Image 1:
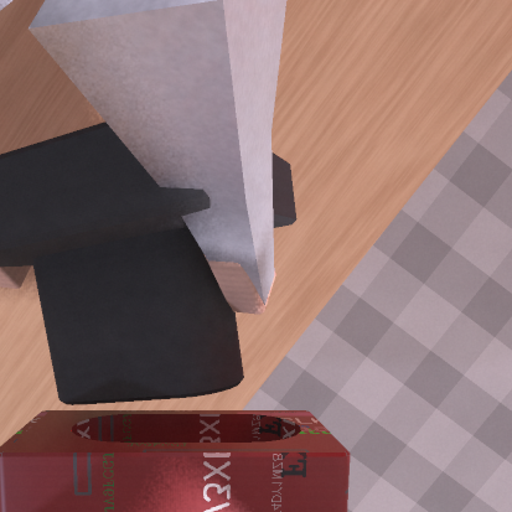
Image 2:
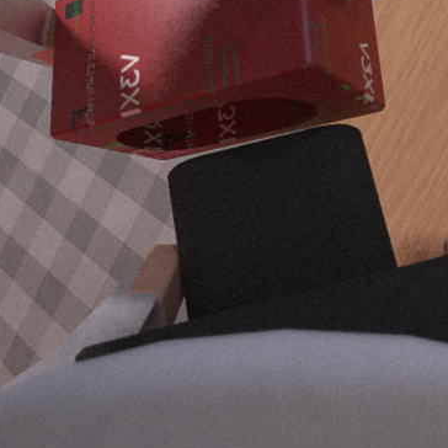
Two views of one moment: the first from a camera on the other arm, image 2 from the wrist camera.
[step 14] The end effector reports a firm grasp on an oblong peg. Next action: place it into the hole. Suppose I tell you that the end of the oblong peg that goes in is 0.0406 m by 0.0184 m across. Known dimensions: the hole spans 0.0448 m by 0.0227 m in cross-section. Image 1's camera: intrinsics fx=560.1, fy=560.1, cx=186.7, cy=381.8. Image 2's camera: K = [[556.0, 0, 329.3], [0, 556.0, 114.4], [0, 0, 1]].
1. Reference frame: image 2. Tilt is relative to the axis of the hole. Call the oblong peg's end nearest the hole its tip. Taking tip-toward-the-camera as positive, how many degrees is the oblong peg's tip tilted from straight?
-5 degrees
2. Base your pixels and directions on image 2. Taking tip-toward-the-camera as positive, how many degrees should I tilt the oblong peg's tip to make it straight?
5 degrees
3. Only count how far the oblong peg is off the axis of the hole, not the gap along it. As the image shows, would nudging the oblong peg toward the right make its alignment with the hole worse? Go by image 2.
Yes
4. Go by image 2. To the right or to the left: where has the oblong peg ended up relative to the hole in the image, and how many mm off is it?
To the right, 9.9 mm
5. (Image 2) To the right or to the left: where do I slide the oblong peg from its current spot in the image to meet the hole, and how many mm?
To the left, 9.9 mm
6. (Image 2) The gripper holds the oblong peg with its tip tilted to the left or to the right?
The tip is tilted to the left.
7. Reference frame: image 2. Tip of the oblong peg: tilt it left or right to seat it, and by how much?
Right by 7°
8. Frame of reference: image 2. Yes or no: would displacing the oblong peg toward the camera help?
Yes
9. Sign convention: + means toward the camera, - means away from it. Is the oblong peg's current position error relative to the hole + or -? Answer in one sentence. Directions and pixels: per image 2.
The error is -.
